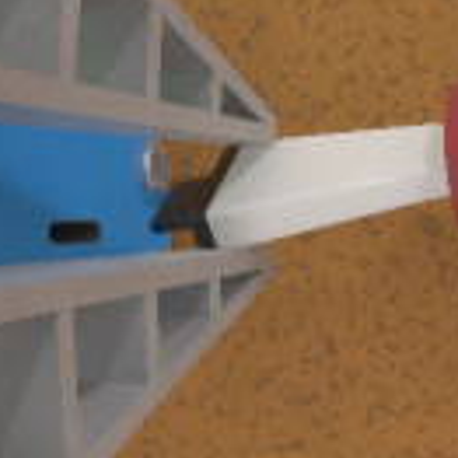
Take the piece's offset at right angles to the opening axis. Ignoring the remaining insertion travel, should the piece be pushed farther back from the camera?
No.
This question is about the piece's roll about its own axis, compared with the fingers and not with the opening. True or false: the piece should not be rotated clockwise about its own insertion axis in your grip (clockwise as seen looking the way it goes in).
False
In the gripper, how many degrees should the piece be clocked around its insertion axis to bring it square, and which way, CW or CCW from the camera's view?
30° CW
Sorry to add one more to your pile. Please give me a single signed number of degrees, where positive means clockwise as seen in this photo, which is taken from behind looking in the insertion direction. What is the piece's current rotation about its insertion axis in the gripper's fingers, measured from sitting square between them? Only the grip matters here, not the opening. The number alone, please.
-30
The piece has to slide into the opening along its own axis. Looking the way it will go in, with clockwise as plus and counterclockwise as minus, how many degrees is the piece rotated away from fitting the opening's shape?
-30°
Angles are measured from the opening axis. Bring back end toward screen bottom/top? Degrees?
Toward screen bottom, 5°
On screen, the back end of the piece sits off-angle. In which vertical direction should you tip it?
Down
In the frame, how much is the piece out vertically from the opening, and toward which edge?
1.8 mm, toward the top edge
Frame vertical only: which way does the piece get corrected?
Toward the bottom
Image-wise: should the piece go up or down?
Down
